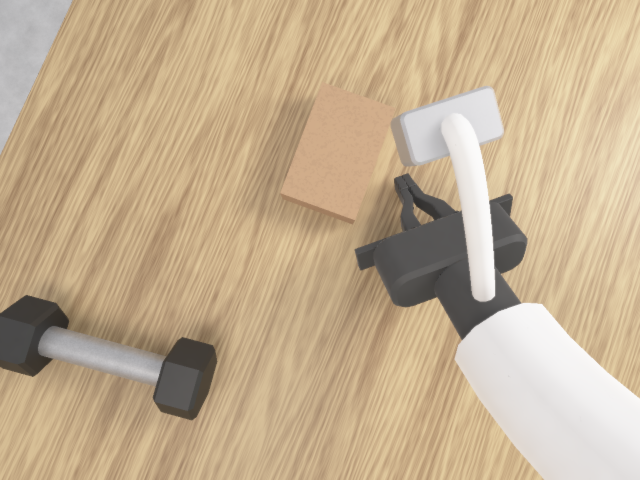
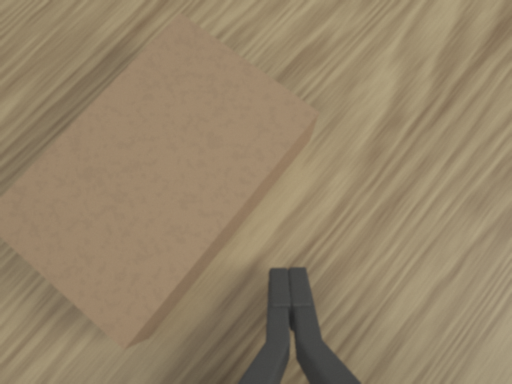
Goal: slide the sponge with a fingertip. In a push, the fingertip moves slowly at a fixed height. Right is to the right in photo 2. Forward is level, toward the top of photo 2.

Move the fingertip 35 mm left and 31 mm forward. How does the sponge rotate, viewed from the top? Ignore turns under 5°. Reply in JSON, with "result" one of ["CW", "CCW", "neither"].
{"result": "neither"}
